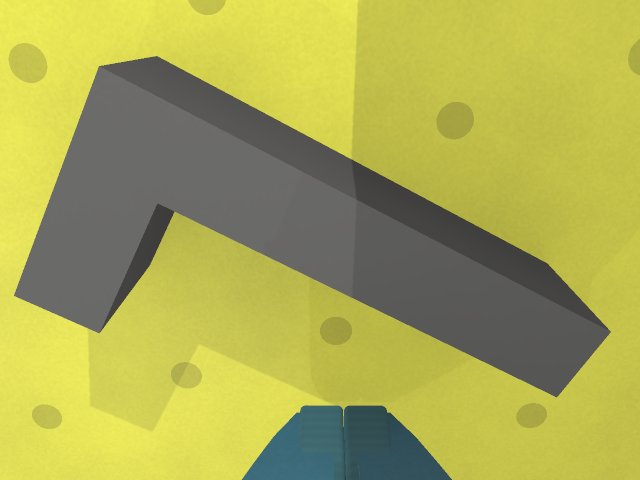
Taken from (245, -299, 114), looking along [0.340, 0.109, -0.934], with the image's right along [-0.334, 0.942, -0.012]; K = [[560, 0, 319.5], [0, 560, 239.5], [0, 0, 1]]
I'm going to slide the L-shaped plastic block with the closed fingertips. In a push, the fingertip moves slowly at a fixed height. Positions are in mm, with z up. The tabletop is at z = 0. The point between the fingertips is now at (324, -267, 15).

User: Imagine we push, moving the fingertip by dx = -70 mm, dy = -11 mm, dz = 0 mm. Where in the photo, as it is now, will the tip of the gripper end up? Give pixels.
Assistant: (423, 123)

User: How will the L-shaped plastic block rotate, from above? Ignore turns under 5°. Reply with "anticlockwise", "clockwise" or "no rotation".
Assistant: anticlockwise

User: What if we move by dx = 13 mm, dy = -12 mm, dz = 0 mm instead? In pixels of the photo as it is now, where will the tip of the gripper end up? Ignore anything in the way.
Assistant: (275, 470)

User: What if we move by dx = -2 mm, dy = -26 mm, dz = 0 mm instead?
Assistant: (232, 401)

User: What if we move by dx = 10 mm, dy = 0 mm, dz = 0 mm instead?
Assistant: (328, 475)

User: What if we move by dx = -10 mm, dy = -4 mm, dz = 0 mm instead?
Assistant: (340, 400)

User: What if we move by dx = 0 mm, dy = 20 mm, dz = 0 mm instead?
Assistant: (427, 465)
